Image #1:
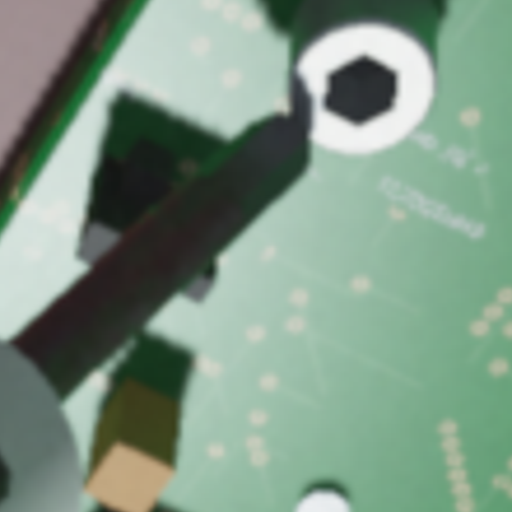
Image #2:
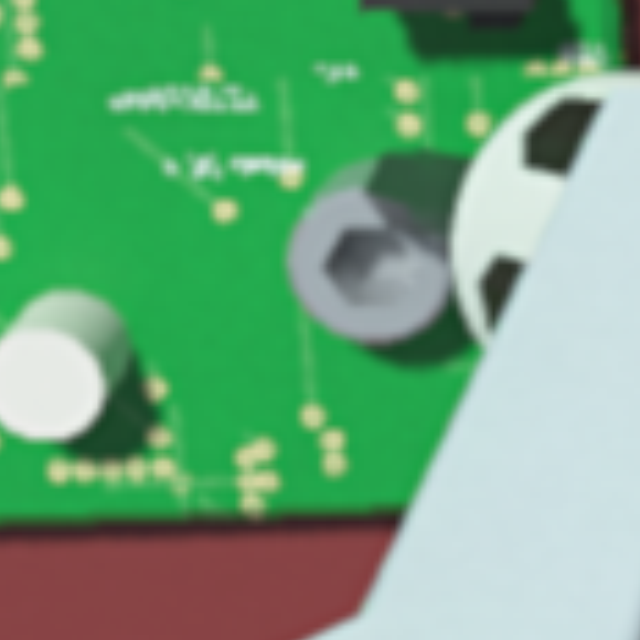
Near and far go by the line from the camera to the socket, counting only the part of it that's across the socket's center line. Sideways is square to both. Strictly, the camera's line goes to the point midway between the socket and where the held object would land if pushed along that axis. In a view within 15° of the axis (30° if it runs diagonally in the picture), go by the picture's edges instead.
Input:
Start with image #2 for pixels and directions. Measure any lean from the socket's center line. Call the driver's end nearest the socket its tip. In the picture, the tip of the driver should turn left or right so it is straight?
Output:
right
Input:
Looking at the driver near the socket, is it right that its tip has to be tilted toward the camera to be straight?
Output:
Yes
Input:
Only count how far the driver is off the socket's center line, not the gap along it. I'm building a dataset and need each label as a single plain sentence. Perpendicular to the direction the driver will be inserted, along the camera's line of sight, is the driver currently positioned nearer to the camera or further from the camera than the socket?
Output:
It is positioned nearer to the camera.
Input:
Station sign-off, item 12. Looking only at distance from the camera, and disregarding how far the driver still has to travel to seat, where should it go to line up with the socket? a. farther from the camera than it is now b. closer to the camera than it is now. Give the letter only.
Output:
a
